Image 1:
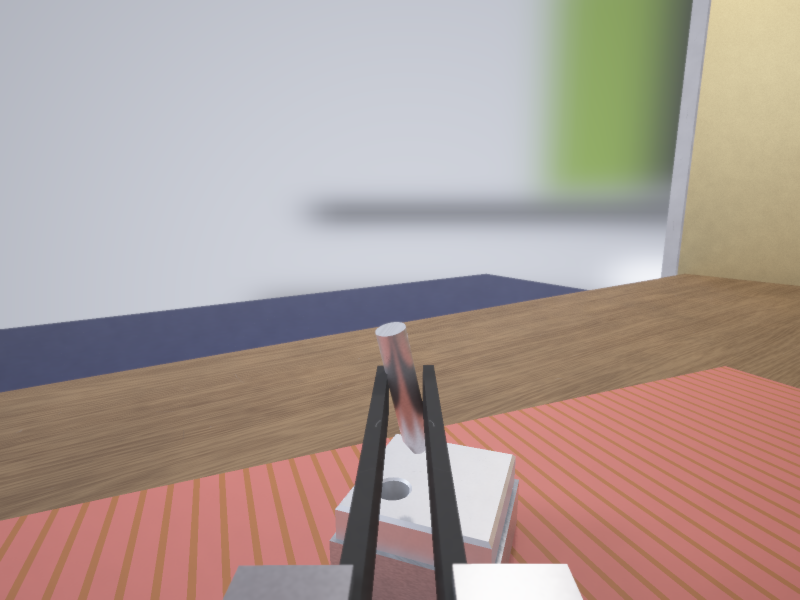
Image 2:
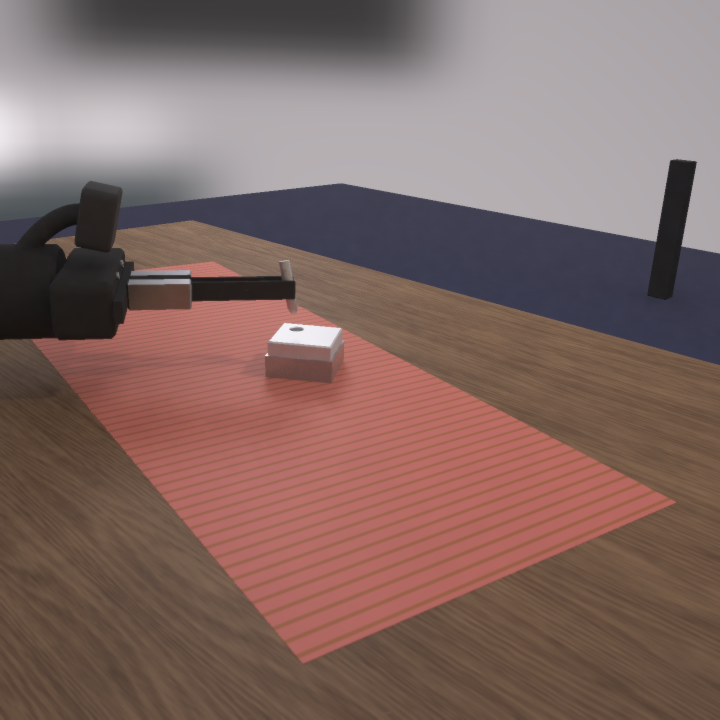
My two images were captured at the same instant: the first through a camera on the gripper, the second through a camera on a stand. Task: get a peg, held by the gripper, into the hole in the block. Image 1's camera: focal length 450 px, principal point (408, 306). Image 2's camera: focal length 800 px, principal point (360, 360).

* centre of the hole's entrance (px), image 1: (393, 488)
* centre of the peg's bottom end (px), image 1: (418, 449)
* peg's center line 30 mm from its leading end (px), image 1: (397, 359)
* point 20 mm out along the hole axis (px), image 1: (392, 427)
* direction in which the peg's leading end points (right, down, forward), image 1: [0.19, 0.91, 0.37]
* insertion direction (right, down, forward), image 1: [0.00, 0.98, 0.21]
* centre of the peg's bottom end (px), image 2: (293, 313)
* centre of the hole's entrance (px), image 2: (296, 329)
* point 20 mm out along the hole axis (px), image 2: (296, 303)
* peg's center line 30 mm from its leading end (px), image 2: (286, 273)
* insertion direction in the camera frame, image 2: [-0.04, 0.93, 0.35]
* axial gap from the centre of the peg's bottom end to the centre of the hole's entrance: 14.6 mm
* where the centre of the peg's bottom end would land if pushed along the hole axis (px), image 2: (293, 332)
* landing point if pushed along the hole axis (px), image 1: (418, 494)
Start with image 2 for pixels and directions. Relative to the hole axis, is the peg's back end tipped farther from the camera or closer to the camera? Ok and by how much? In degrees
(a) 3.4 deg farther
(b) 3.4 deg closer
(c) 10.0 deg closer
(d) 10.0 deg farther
d
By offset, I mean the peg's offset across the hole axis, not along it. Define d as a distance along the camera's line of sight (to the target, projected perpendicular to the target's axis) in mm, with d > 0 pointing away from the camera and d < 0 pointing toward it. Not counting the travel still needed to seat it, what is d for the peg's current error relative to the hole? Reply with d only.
-8.0
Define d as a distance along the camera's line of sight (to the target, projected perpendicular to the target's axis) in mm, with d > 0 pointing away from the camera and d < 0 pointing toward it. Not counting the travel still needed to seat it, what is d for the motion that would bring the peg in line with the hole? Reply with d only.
8.0
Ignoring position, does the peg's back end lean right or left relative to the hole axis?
left
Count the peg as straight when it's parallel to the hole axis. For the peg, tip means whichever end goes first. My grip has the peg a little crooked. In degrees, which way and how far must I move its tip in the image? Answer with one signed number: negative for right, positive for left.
11.2°
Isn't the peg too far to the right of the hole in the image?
No
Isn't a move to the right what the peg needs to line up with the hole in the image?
Yes
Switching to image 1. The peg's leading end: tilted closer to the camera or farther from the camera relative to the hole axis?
farther
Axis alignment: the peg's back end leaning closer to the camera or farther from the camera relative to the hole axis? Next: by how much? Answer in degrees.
closer, 10.0 deg
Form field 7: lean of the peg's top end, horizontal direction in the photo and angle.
Left, 11.1°
